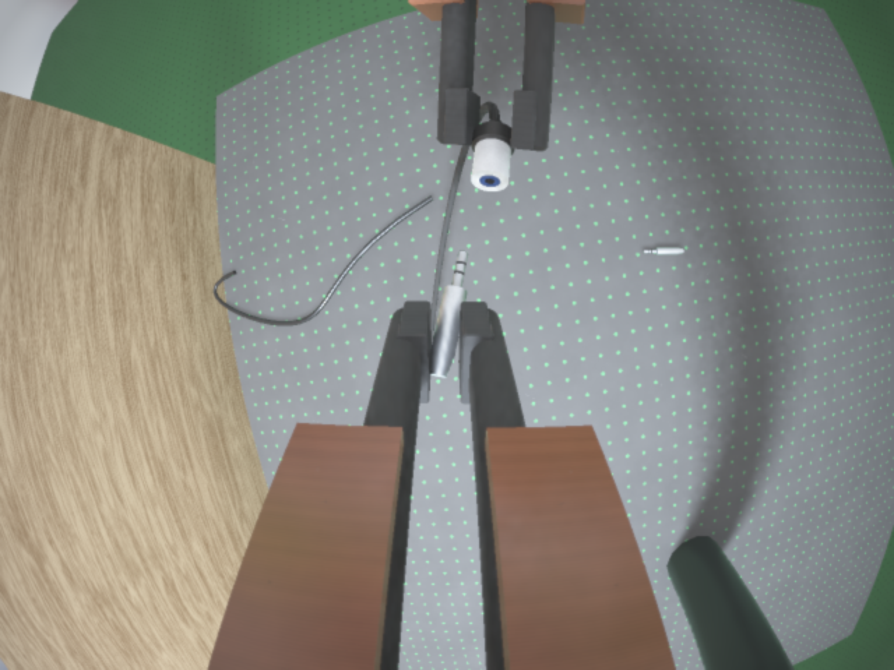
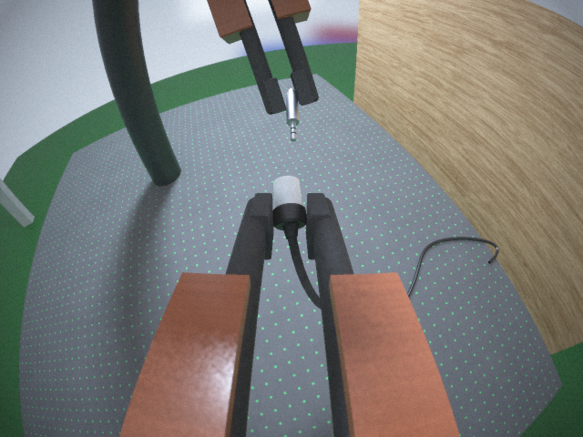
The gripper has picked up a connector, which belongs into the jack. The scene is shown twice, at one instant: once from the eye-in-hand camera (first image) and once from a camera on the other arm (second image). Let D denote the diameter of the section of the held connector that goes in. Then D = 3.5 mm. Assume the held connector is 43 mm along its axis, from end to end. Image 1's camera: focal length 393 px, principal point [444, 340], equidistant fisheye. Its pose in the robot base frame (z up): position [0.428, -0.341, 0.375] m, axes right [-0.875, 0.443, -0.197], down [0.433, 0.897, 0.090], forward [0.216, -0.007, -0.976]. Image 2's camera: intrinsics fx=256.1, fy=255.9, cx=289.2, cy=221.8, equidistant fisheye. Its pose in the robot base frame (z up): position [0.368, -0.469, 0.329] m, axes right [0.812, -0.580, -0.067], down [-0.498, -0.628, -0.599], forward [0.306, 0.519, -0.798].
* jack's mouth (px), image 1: [489, 181]
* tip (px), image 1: [463, 251]
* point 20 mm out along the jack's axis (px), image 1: [484, 228]
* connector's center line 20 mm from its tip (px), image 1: [452, 307]
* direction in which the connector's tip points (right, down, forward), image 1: [0.20, -0.96, 0.19]
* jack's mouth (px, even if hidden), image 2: [286, 182]
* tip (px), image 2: [293, 140]
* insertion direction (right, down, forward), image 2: [0.09, 0.94, -0.33]
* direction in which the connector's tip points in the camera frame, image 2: [0.03, 0.95, -0.32]
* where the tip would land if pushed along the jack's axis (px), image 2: [299, 182]
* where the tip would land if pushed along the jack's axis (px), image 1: [472, 183]
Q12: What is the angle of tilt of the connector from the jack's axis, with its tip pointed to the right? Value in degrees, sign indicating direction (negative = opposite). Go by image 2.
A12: -3.7
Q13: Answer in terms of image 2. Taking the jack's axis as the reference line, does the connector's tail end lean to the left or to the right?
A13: right
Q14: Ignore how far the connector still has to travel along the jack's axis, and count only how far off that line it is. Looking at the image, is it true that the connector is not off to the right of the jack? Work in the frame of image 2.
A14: No
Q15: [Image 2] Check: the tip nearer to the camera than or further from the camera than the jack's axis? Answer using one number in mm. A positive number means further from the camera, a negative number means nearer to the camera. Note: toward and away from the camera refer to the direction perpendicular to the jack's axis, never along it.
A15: 2.2
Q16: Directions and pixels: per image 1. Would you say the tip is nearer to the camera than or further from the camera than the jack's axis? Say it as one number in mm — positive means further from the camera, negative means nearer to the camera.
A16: 3.0
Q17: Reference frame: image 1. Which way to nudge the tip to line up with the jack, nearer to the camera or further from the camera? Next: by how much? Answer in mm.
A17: nearer, 3.0 mm
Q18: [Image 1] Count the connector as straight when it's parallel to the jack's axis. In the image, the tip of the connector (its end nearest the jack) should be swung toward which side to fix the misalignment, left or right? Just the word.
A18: left
